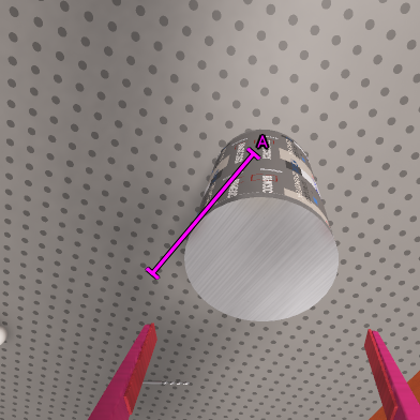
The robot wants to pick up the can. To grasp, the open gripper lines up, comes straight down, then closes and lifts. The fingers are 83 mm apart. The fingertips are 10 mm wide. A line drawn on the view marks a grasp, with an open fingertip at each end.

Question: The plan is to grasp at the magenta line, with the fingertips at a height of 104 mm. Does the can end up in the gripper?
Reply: No.
